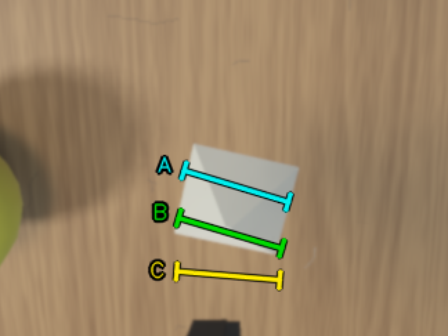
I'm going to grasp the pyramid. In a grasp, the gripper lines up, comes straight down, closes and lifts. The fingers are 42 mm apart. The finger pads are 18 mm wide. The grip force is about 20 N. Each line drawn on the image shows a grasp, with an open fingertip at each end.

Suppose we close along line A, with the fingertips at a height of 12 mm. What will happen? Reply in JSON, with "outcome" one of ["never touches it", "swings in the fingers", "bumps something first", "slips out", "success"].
{"outcome": "slips out"}
